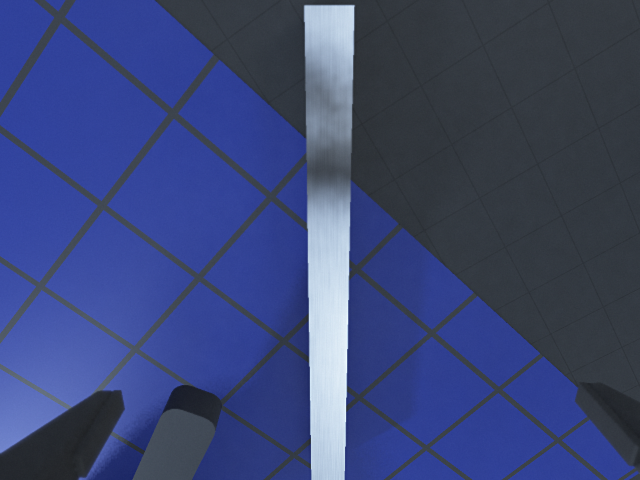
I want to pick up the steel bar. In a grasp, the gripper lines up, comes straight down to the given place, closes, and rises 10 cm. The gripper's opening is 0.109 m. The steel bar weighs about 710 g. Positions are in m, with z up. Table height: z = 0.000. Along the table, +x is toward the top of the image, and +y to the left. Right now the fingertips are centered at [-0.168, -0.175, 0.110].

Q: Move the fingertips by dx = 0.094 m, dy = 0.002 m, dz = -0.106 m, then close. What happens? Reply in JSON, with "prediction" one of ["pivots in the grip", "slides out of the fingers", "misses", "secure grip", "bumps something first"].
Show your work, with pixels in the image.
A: Open fingertips: [189, 20] and [463, 21]
Their height above the table: 0.004 m
Way in: clear.
The fingers overlap it by 0.018 m from their tips.
Width at the pads: 0.017 m
Once gripped, the pads press on it head-on.
Weight: about 710 g
Center of mass: [327, 285], 0.114 m horizontally from the middle of where it's gripped
That's more twist than the pads can resist.
Answer: {"prediction": "pivots in the grip"}

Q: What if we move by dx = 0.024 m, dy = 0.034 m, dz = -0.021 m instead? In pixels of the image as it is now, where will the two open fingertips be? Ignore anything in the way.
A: [11, 270] and [424, 266]

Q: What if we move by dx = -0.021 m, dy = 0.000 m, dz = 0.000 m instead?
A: [136, 465] and [559, 456]
